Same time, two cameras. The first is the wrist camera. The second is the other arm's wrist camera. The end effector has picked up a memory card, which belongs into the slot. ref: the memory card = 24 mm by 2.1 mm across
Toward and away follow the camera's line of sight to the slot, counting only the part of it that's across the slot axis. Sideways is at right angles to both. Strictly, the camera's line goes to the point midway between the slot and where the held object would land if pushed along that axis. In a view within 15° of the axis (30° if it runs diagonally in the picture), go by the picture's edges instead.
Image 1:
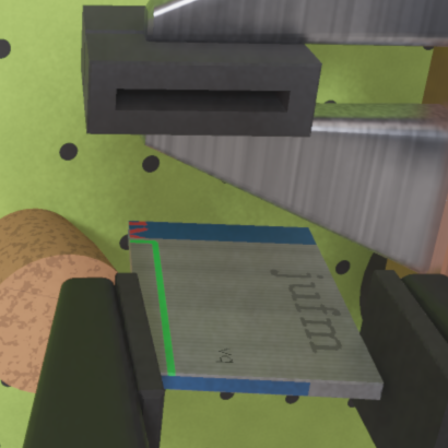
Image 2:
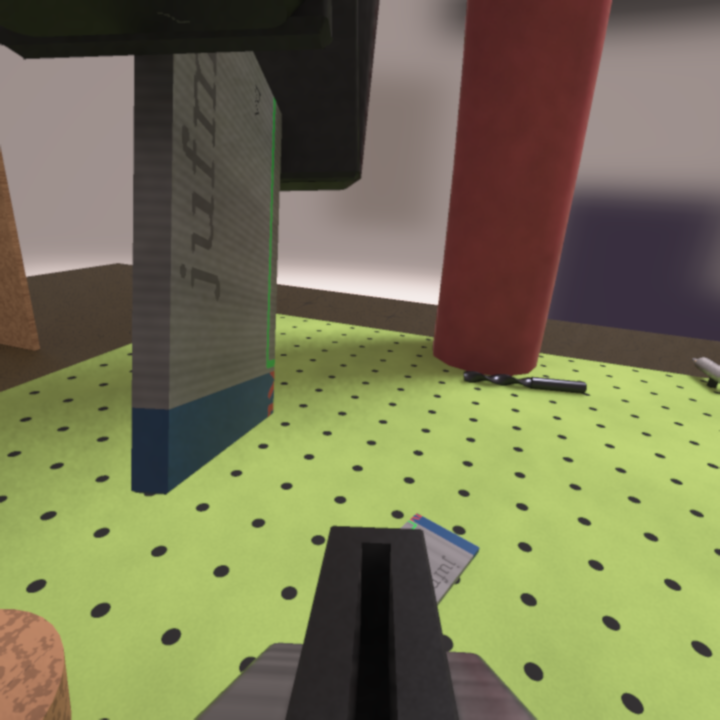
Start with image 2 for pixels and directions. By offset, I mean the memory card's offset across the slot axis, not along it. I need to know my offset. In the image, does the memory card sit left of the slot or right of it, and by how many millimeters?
Left of it, 13 mm
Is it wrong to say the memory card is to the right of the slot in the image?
Yes
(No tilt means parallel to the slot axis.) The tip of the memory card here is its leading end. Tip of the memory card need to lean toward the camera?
No
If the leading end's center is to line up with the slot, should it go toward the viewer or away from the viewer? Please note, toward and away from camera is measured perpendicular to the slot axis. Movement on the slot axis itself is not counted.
toward
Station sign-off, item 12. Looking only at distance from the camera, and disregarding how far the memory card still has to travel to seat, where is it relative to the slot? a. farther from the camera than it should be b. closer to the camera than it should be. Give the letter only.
a
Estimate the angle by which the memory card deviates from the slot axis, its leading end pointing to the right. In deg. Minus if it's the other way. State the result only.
-2
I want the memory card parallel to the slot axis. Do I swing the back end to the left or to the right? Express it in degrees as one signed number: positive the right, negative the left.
-2
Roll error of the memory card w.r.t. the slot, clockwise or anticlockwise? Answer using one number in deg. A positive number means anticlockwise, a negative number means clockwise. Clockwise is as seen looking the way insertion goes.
0
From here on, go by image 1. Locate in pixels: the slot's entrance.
(202, 100)
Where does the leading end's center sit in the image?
(217, 230)
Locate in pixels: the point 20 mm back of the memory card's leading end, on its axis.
(240, 316)
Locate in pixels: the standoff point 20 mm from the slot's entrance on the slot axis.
(228, 159)
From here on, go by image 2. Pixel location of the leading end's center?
(225, 441)
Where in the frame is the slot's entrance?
(374, 619)
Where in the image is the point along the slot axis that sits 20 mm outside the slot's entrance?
(379, 392)
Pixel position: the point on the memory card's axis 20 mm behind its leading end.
(230, 194)
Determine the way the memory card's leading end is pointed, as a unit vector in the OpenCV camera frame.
[-0.04, 1.00, 0.07]
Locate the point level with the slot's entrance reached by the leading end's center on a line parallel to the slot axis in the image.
(228, 617)
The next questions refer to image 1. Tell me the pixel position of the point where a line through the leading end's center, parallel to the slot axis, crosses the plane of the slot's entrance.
(198, 177)
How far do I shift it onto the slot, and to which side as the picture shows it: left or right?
5 mm to the right
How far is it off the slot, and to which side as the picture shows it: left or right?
5 mm to the left
